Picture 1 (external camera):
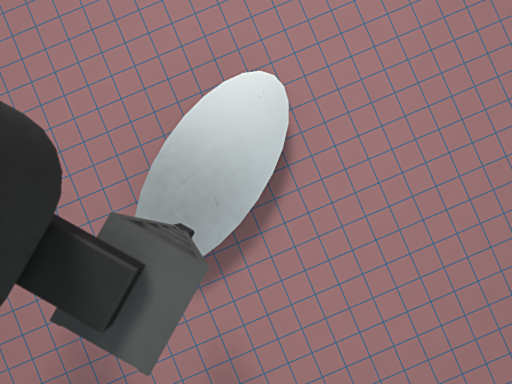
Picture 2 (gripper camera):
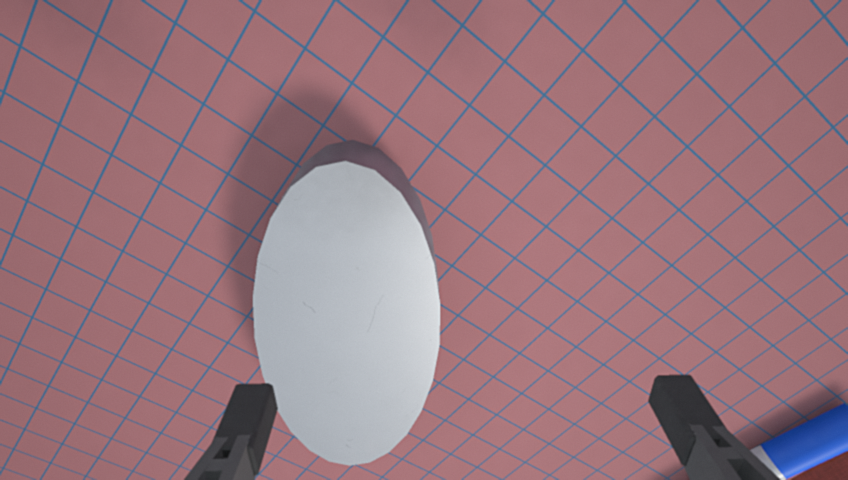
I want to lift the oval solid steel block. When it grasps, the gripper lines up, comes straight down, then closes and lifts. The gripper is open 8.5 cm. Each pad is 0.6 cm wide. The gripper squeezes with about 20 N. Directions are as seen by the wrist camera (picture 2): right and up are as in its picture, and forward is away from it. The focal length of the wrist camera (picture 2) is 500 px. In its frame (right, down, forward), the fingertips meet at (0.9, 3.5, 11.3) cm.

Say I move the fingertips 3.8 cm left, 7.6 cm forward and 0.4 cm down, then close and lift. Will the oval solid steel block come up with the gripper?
Yes

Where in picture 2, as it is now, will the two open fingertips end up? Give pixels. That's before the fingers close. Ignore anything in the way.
(235, 344) and (459, 339)

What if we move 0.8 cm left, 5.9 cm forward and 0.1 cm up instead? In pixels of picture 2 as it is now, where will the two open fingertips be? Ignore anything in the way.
(303, 338) and (550, 333)

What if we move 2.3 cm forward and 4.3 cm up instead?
(301, 213) and (611, 208)
